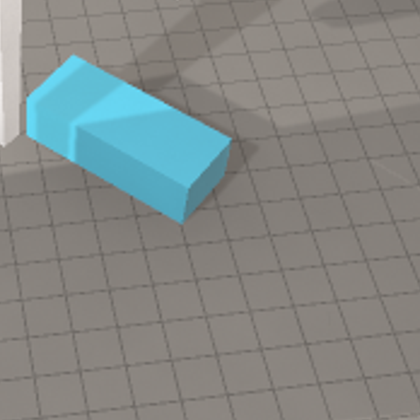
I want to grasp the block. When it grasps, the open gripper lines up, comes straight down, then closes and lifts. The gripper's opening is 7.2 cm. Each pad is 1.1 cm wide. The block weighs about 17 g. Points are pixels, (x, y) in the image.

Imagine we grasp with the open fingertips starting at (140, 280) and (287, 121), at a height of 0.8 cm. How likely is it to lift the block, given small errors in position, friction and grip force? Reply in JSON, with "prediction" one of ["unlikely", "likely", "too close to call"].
{"prediction": "too close to call"}
